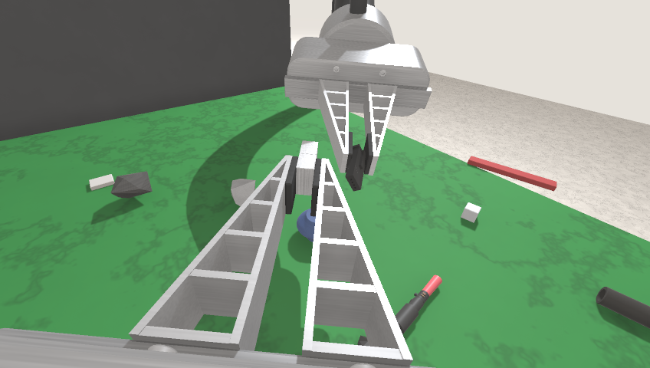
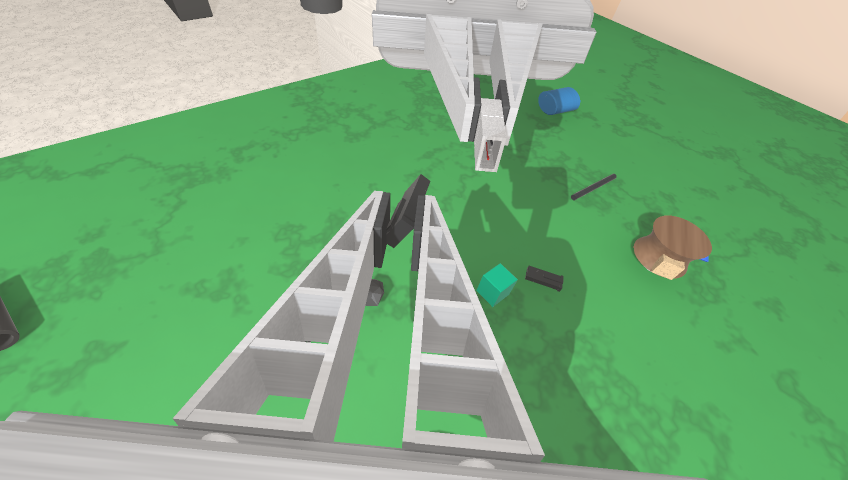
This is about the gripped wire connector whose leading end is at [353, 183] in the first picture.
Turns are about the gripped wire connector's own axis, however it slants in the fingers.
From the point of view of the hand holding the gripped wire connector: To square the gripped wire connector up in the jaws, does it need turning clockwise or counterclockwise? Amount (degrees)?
31° counterclockwise
